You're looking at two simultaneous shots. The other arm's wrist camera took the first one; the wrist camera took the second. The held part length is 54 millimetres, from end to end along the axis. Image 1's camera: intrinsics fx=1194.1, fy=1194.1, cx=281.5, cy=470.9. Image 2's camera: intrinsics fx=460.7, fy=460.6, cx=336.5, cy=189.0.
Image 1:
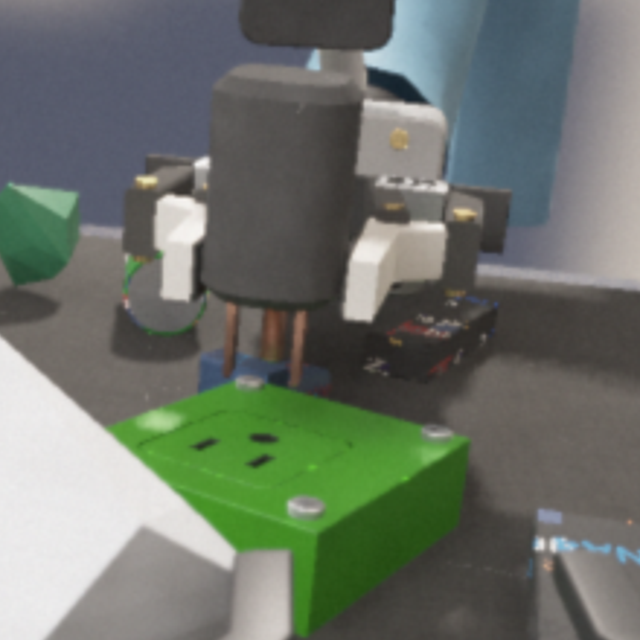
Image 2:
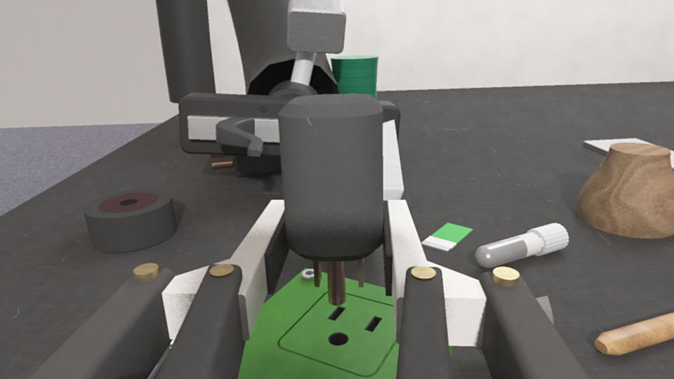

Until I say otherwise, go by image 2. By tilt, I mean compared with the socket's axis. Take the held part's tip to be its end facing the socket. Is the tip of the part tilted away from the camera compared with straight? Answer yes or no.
no
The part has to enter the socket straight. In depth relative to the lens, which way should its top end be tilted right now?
Toward the lens
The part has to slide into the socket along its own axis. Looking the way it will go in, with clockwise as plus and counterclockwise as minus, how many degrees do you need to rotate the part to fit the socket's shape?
+24.2°
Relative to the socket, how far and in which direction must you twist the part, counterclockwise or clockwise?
Twist it 24.2° clockwise.
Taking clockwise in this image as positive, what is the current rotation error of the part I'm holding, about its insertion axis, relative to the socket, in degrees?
-24.2°
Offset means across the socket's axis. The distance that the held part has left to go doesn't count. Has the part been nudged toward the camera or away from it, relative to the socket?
Toward it
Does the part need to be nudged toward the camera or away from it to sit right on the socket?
Away from it
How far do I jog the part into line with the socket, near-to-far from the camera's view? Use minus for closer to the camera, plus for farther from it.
+3.4 mm
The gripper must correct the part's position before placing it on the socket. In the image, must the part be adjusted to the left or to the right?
To the right
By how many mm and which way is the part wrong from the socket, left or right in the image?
2.3 mm left
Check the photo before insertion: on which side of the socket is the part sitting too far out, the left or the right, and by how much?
The left, 2.3 mm
